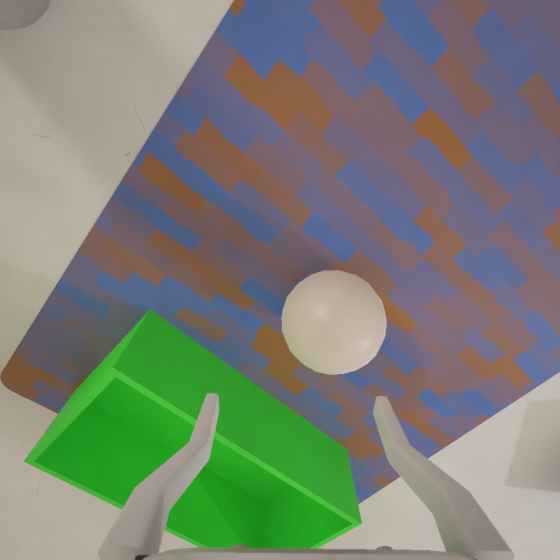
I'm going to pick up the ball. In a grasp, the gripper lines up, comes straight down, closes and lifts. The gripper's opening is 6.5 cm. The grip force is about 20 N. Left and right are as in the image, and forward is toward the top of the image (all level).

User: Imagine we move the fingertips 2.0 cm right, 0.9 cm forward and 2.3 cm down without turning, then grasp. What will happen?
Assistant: It slips out of the fingers as they lift.

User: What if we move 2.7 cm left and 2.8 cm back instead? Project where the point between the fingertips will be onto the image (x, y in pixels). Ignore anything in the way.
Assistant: [236, 450]

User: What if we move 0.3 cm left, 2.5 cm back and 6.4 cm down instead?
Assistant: [285, 355]

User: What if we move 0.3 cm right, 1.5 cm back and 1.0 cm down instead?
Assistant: [301, 410]
